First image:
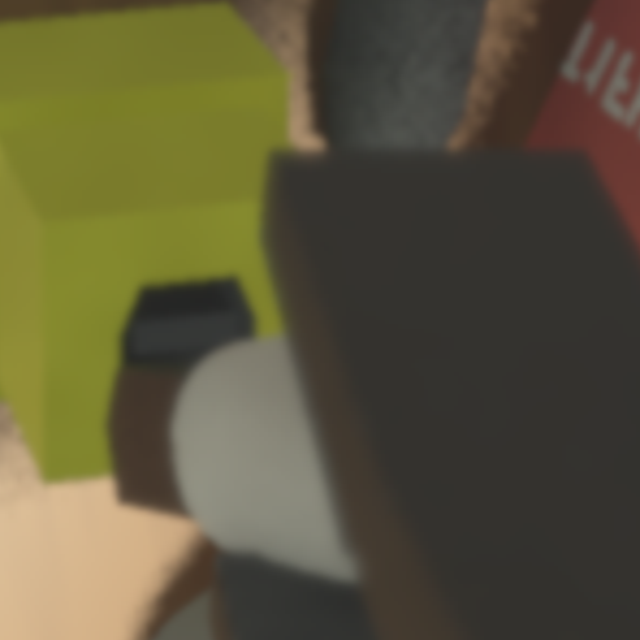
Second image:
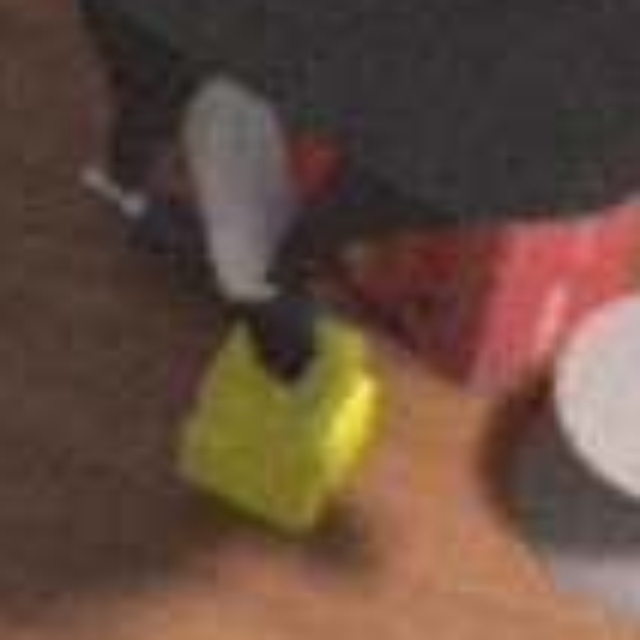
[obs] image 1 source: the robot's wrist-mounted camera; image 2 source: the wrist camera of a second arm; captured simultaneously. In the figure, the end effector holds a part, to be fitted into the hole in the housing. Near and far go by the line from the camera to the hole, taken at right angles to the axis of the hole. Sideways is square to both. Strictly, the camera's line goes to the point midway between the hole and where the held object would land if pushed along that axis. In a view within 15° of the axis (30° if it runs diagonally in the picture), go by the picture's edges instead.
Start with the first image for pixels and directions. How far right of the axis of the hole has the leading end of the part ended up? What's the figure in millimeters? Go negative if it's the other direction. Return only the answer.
-3.8
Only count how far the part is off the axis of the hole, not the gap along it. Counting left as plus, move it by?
-3.8 mm
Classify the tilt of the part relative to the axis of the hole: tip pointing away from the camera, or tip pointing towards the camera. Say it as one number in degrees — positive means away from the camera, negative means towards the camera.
17
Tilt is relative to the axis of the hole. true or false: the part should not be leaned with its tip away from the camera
true
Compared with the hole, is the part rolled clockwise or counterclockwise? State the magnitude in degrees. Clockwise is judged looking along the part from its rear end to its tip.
1 deg clockwise
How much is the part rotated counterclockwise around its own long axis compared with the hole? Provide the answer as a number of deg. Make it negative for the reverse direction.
-1
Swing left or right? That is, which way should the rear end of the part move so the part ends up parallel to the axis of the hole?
Left
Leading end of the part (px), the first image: [165, 425]
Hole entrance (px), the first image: [188, 339]
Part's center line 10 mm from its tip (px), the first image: [256, 439]
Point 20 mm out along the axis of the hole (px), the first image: [307, 532]
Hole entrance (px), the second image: [285, 356]
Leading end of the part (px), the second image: [283, 349]
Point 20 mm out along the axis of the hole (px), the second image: [293, 273]
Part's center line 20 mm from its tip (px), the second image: [254, 228]
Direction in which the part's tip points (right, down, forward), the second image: [0.23, 0.80, 0.55]
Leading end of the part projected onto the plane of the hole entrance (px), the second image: [281, 377]
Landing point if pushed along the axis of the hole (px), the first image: [130, 364]
